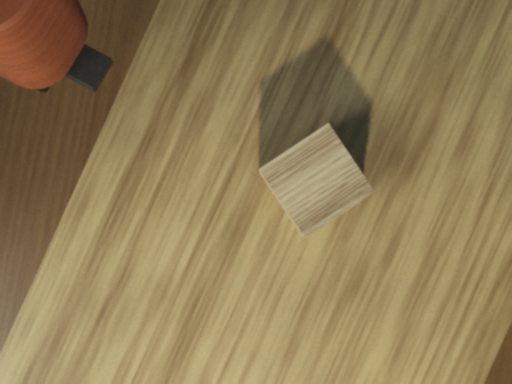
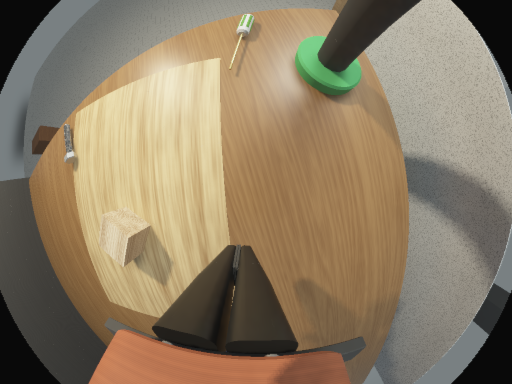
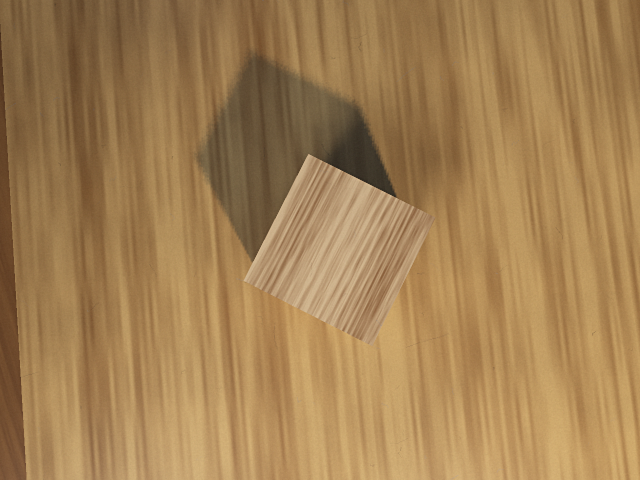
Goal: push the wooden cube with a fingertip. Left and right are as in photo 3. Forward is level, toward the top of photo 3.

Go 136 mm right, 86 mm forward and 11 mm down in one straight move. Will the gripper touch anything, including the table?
No.
